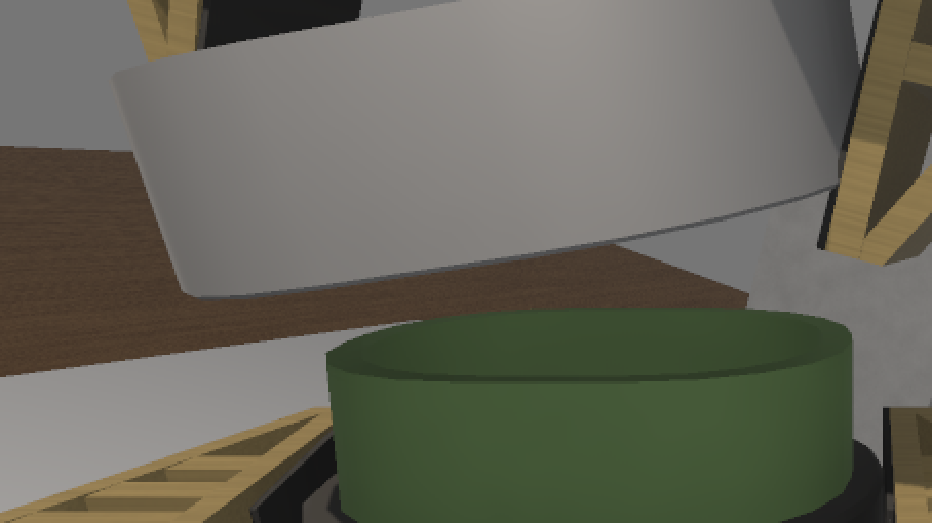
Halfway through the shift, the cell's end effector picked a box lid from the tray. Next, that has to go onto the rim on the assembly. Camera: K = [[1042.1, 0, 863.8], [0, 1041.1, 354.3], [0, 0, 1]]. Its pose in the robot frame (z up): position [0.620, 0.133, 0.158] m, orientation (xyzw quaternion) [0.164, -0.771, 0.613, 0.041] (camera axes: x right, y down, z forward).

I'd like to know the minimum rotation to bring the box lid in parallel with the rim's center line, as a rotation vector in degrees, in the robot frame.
[6, -8, -2]

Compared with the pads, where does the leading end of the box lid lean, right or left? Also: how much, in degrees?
22° right

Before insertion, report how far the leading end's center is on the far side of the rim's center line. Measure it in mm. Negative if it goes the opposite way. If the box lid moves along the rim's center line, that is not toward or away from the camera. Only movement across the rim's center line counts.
-9.8

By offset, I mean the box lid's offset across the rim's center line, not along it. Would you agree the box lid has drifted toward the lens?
Yes

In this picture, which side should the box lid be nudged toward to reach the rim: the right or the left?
It should be nudged toward the right.

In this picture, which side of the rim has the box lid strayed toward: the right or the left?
It has strayed toward the left.

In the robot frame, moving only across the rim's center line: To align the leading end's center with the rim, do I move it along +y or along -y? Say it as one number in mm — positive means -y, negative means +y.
10.2

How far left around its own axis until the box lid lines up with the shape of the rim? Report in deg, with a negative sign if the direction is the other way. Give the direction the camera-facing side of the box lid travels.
-5

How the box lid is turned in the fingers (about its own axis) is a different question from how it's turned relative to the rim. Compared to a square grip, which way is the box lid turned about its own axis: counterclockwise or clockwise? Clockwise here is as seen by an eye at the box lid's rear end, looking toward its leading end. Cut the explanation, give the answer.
Counterclockwise

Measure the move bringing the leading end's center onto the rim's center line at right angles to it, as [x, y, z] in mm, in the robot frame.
[1.4, -10.2, -0.4]

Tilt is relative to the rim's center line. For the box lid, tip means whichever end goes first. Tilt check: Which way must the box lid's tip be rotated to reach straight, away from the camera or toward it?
The tip must be rotated 2° toward the camera.

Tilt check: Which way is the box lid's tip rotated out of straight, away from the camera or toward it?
The tip is rotated 2° away from the camera.

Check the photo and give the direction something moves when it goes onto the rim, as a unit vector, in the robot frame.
[-0.27, 0.00, -0.96]

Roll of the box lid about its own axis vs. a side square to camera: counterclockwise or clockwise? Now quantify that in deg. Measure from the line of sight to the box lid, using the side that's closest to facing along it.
23° clockwise

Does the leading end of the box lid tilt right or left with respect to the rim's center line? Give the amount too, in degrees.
10° right

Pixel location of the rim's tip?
(603, 338)

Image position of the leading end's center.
(553, 218)

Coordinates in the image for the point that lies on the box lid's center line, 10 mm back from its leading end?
(518, 78)

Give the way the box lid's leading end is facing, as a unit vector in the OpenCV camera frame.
[0.16, 0.95, 0.27]

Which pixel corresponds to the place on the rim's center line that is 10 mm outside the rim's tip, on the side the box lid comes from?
(597, 219)

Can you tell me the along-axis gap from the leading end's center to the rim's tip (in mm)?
10.8

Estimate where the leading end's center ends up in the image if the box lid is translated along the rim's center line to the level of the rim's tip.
(561, 362)

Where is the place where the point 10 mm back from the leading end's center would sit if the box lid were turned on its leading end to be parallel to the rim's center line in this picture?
(544, 76)

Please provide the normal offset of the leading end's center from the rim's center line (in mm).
10.3

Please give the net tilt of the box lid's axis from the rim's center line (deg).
10
